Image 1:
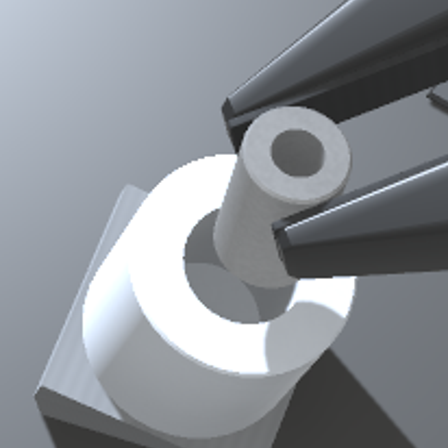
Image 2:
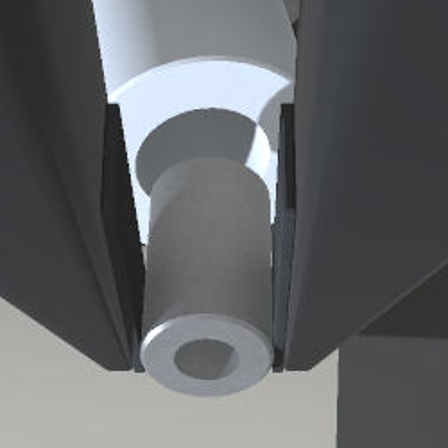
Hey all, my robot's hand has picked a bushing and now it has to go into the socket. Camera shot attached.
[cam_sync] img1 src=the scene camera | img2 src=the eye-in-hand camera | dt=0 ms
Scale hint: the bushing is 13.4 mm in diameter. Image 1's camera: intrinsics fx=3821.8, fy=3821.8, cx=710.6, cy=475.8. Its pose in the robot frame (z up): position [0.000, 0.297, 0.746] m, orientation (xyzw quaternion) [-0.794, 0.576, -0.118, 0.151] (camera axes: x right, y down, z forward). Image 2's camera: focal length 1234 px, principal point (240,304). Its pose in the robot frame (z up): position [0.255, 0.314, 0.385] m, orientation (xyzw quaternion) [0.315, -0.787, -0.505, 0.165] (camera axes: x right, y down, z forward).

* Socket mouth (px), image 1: (245,264)
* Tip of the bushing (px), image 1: (266,240)
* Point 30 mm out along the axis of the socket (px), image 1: (304,188)
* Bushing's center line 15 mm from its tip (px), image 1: (287,183)
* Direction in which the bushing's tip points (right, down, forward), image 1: [-0.27, 0.41, 0.87]
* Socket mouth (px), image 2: (202,161)
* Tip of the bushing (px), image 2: (210,201)
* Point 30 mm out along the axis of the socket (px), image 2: (250,359)
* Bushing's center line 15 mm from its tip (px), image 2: (208,303)
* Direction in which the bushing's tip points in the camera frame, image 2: [0.00, -0.76, 0.65]
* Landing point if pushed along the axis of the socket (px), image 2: (199,155)
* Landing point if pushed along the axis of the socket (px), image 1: (251,259)

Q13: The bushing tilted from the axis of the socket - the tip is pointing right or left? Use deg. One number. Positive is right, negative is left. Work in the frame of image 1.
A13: 4

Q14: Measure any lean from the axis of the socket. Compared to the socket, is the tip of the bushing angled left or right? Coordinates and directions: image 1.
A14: Right.

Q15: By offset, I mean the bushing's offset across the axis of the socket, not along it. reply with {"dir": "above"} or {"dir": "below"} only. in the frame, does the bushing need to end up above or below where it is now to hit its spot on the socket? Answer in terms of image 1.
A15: {"dir": "below"}

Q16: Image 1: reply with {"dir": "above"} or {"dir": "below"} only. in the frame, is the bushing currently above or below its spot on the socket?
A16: {"dir": "above"}

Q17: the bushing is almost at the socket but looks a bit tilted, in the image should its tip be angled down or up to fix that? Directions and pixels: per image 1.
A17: its tip should be angled up.

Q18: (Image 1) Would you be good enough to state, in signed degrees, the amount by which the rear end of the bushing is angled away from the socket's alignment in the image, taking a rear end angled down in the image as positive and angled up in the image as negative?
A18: -9°
